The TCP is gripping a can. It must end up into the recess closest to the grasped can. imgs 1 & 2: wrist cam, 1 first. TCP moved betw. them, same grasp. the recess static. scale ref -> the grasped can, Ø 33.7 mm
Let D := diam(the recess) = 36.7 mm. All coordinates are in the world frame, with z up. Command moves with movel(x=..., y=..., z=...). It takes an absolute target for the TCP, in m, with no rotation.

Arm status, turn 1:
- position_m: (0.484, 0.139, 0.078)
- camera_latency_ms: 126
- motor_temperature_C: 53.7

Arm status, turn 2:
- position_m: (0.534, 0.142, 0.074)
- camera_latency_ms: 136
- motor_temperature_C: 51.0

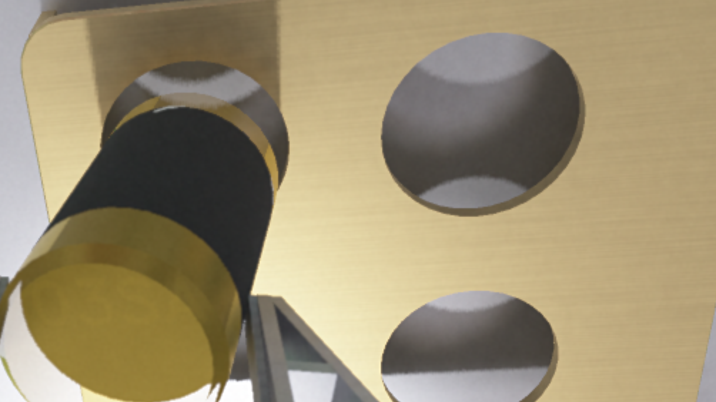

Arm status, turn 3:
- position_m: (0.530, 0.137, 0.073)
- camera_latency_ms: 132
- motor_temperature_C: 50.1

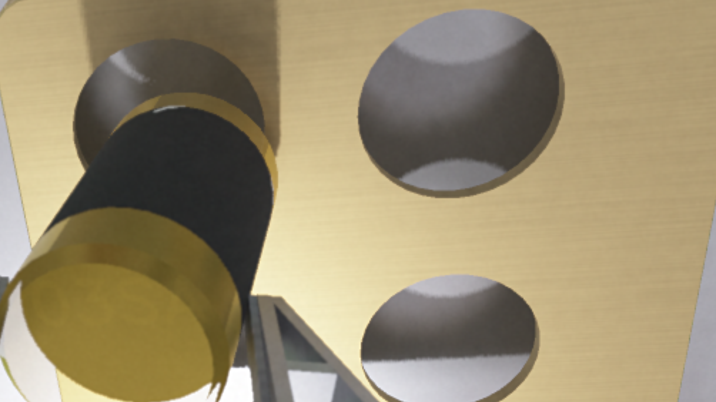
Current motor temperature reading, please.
50.1 C
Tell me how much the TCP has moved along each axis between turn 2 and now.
(-0.004, -0.005, -0.001)
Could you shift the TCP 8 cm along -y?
movel(x=0.530, y=0.057, z=0.073)
